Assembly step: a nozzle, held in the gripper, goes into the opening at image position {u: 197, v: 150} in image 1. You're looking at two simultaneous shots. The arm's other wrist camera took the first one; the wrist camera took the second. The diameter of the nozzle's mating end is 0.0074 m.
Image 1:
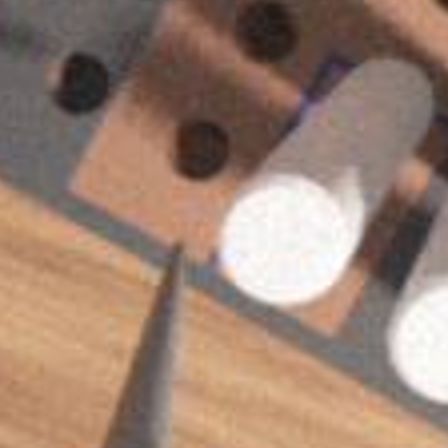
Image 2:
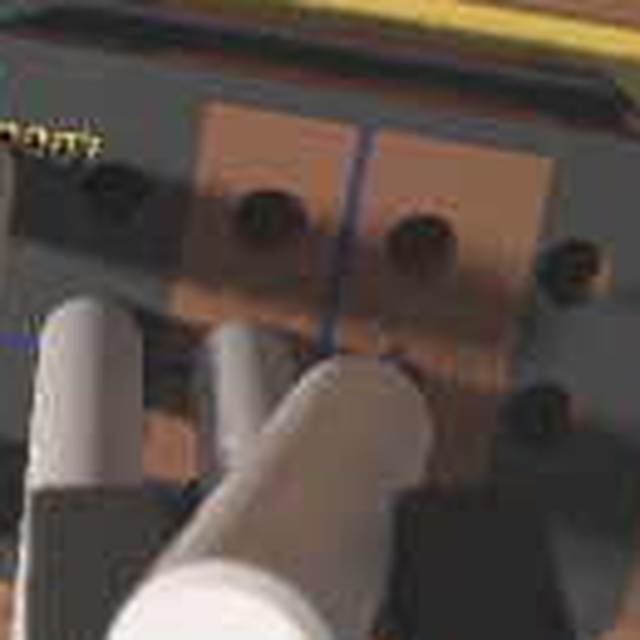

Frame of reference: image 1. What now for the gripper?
Swing the nozzle's rear end 5° to the left and 17° toward the top of the picture, pivoting on its tip. Shift the nozzle 5 mm to the left and 4 mm toward the top of the picture. Then guide it straight in.
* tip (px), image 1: (179, 245)
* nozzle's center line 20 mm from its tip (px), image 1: (157, 346)
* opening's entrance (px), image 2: (422, 248)
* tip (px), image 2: (399, 351)
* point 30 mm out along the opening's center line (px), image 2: (459, 350)
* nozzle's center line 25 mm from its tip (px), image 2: (379, 389)
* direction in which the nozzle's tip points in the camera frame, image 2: [0.21, 0.04, 0.98]
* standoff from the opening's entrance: 35 mm
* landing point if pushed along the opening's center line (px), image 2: (364, 233)
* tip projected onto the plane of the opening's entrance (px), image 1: (241, 181)
